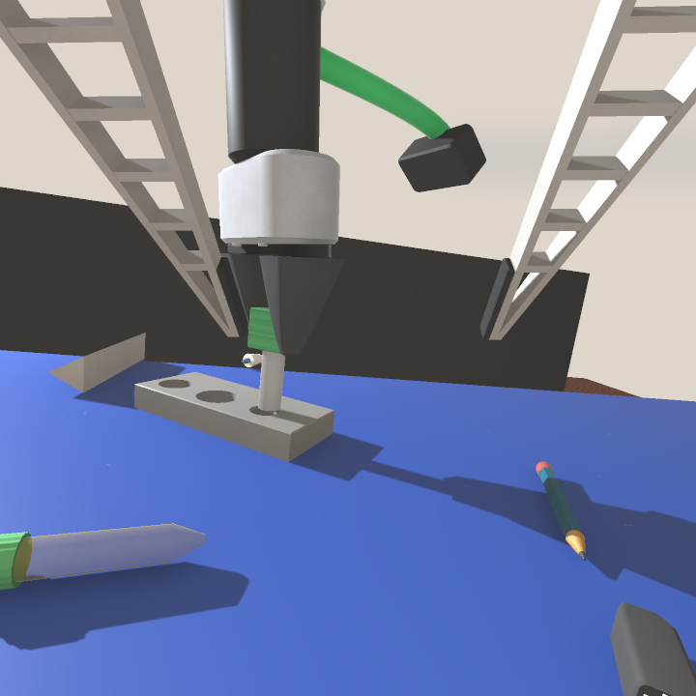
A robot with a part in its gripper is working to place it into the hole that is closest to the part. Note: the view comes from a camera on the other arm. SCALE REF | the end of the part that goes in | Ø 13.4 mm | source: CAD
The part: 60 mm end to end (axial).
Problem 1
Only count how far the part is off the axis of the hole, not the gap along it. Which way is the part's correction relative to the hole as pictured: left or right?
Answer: Left
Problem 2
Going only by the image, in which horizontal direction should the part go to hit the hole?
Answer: Leftward
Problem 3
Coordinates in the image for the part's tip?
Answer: [269, 409]
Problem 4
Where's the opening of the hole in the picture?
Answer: [264, 410]
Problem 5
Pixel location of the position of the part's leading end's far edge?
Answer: [269, 406]
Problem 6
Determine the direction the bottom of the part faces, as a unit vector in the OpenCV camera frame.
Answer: [-0.11, 0.98, 0.15]
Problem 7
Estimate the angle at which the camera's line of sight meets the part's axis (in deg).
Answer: 72°
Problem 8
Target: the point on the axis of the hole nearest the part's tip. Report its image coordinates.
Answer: [264, 408]
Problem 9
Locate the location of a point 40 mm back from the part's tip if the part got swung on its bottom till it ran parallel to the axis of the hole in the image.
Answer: [275, 343]
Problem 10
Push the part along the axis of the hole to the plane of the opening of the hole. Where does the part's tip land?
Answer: [269, 410]
